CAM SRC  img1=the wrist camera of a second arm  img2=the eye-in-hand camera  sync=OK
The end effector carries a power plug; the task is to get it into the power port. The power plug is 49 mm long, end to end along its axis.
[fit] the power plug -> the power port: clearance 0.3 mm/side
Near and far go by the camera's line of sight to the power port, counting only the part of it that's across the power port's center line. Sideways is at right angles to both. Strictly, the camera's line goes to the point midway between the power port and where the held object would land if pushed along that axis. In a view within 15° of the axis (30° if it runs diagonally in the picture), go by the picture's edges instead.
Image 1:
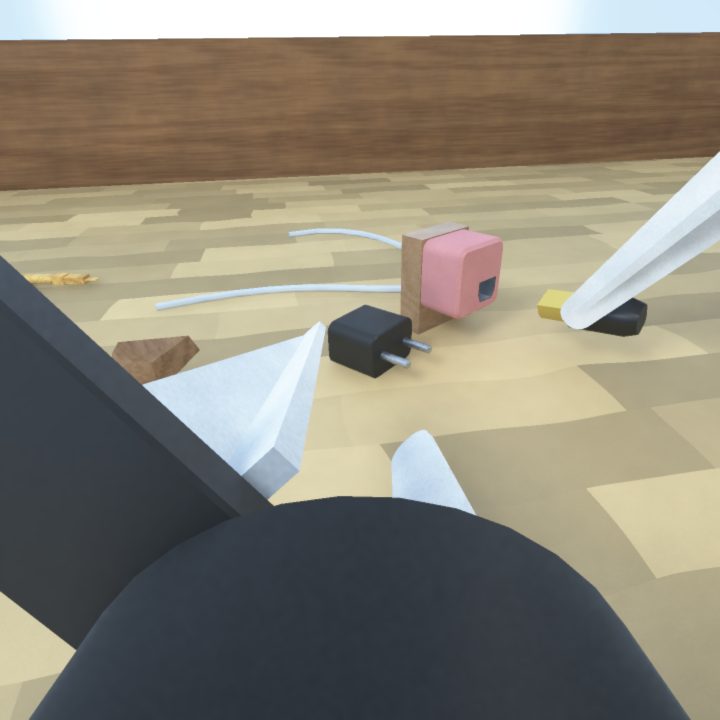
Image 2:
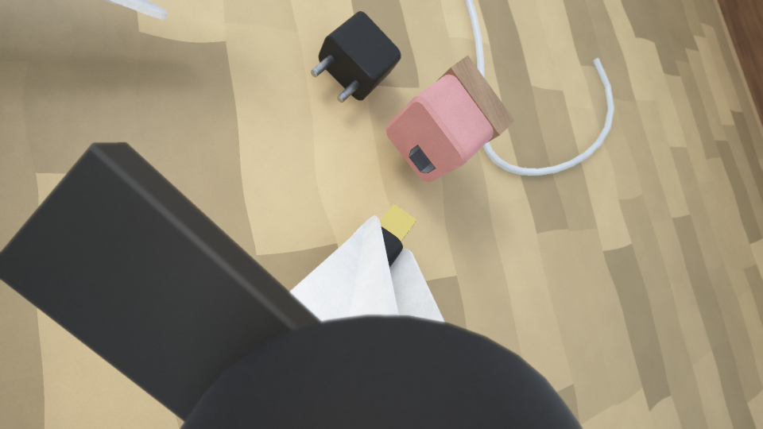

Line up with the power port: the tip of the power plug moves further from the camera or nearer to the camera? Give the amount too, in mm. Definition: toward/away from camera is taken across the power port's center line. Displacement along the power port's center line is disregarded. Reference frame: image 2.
8.0 mm nearer
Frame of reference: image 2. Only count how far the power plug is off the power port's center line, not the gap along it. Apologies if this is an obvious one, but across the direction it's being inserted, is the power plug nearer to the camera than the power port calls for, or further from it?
further
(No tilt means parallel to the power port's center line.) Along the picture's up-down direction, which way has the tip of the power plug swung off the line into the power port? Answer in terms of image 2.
Upward
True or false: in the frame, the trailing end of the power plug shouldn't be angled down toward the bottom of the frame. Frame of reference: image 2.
True
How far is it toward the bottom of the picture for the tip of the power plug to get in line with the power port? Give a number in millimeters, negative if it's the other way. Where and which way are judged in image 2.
-15.4
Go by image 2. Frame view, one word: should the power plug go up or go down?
up
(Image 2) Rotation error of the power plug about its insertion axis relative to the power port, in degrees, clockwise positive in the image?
-21
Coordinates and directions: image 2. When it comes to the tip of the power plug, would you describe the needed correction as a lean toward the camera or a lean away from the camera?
Toward
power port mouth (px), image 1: [486, 289]
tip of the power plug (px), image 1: [543, 304]
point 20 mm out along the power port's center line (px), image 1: [517, 299]
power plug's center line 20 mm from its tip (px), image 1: [580, 310]
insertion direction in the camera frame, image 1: [-0.66, -0.35, 0.66]
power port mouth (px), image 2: [420, 160]
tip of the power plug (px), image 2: [402, 216]
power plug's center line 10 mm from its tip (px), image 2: [392, 229]
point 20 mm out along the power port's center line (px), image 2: [396, 181]
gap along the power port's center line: 26.6 mm
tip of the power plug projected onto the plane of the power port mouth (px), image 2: [433, 187]
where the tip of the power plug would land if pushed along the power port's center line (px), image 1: [502, 291]
